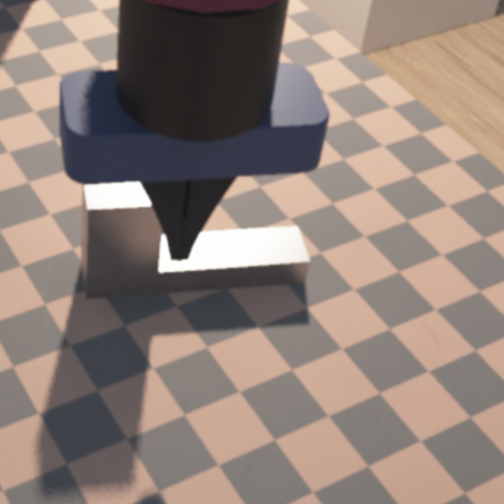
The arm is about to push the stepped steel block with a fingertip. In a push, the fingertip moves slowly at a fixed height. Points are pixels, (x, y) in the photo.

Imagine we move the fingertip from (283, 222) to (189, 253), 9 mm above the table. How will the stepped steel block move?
It slides, and turns clockwise by about 15° (seen from above).
